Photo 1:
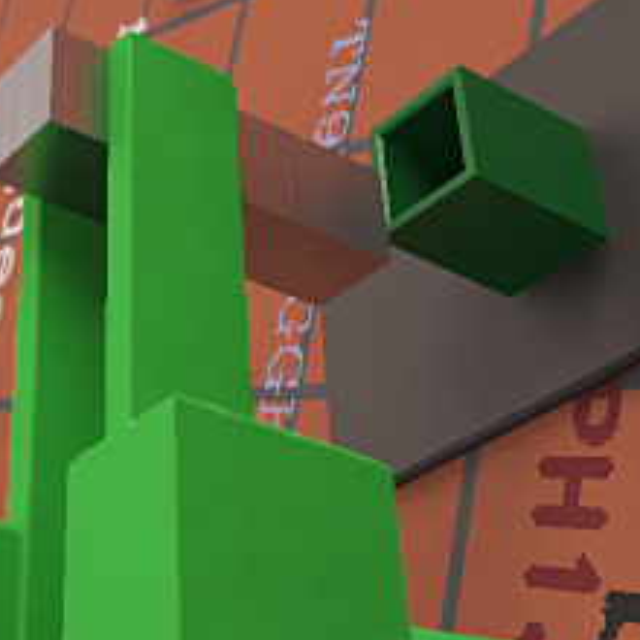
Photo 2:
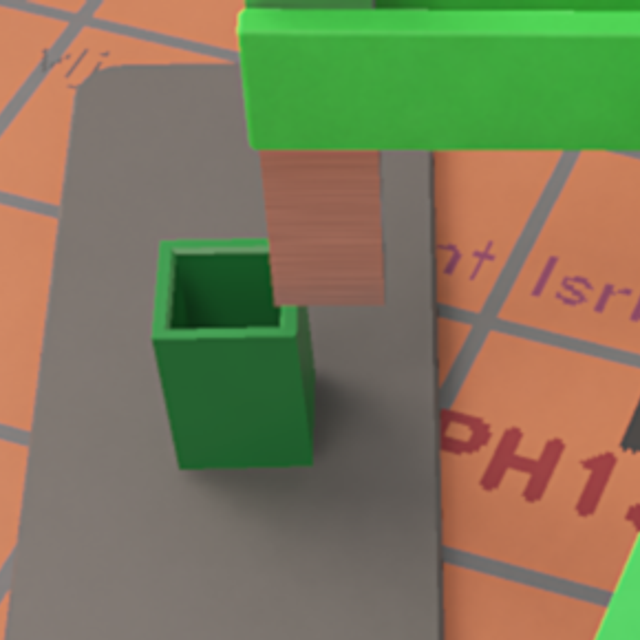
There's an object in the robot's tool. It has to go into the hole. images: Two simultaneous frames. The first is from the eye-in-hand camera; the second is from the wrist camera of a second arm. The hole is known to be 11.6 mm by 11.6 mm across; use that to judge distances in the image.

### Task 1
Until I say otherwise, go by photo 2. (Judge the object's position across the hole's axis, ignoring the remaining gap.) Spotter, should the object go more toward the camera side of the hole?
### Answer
No

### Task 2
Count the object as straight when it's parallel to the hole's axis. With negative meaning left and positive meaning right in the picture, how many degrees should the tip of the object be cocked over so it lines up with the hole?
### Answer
2°

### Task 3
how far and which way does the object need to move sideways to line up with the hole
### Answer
11.0 mm left

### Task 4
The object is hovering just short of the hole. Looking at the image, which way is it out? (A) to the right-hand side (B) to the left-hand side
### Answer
A
